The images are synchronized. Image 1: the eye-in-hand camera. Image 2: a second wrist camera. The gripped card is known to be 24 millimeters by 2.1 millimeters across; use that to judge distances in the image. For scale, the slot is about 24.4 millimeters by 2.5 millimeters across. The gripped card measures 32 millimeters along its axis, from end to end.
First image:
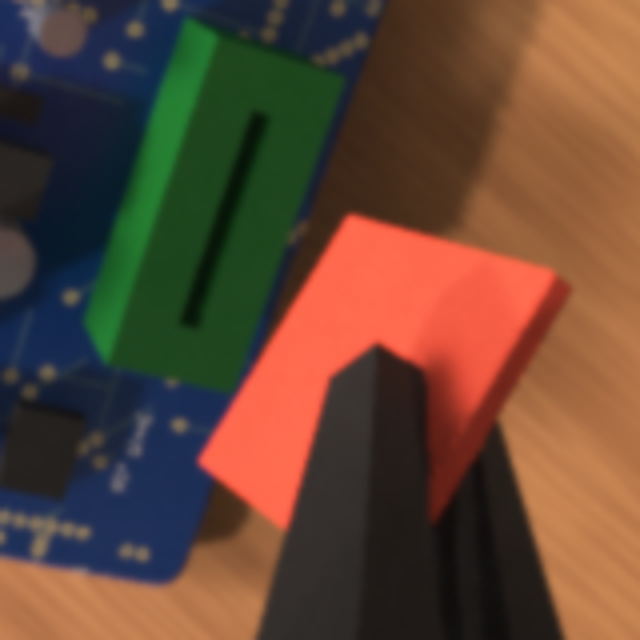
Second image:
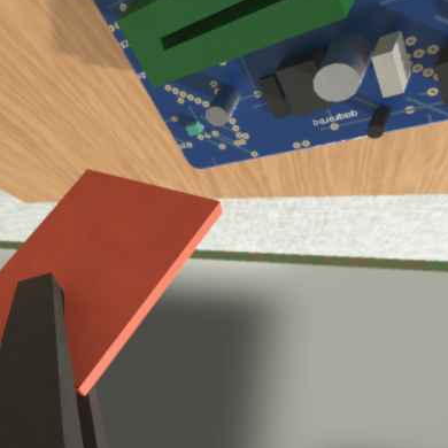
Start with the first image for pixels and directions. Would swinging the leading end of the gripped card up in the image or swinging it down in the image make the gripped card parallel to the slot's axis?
Up
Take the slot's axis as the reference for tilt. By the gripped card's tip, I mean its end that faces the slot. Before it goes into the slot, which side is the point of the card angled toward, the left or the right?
It's angled toward the left.
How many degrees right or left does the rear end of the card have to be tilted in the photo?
5° left.
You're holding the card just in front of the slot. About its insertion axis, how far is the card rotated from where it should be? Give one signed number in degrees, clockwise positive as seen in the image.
+17°
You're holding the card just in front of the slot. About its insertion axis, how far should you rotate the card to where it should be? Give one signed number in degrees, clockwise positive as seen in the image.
-17°
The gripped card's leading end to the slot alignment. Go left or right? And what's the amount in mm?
Right, 4.9 mm
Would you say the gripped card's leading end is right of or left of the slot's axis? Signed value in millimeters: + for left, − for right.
4.9
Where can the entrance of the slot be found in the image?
[225, 221]
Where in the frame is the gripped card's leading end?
[282, 343]
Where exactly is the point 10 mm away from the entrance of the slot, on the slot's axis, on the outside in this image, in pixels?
[251, 248]
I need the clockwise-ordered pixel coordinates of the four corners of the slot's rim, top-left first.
[252, 109], [273, 116], [199, 330], [177, 324]
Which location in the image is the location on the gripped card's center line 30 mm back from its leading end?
[457, 430]
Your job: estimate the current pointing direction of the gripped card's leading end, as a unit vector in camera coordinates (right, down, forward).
[-0.47, -0.14, 0.87]
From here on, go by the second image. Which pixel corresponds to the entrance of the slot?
[218, 19]
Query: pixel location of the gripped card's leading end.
[150, 188]
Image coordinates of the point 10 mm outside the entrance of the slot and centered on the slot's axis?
[195, 55]
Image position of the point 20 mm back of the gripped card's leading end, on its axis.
[69, 287]
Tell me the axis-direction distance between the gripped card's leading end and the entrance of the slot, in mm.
36.3 mm
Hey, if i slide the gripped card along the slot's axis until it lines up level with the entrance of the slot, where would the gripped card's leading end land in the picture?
[237, 40]
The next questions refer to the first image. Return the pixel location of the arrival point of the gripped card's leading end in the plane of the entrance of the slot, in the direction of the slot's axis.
[179, 225]
